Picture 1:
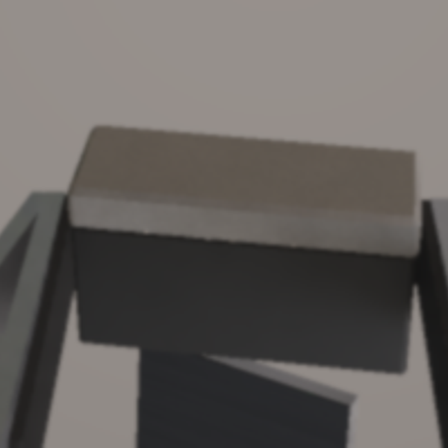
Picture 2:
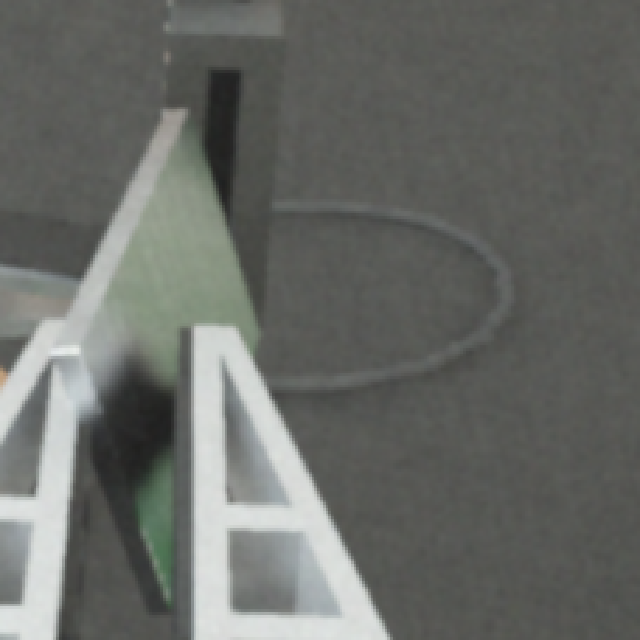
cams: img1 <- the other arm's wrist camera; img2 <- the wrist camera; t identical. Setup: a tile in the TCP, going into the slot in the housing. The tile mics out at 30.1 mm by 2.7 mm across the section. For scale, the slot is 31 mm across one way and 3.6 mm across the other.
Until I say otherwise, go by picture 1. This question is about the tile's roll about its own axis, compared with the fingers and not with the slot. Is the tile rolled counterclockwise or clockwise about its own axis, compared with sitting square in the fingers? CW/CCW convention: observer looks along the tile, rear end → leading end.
Counterclockwise
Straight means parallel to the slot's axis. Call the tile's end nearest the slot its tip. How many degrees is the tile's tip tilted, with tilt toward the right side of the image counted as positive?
2°
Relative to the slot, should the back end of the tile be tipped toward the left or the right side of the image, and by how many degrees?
Toward the right side, 2 degrees
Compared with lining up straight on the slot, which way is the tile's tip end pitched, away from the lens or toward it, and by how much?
Away from the lens, 13°
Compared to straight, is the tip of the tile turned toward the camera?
No
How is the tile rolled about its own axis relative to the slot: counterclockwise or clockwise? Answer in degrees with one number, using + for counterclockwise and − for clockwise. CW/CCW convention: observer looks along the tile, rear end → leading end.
19
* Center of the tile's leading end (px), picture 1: (245, 364)
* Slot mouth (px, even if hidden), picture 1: (246, 318)
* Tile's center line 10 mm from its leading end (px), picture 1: (242, 430)
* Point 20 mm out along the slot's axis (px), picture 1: (245, 428)
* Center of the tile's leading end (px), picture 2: (214, 225)
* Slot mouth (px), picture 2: (217, 189)
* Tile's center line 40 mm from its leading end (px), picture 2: (122, 467)
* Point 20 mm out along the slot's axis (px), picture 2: (220, 291)
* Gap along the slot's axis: 7 mm
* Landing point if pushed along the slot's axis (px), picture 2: (213, 189)
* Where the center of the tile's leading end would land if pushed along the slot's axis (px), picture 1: (246, 321)
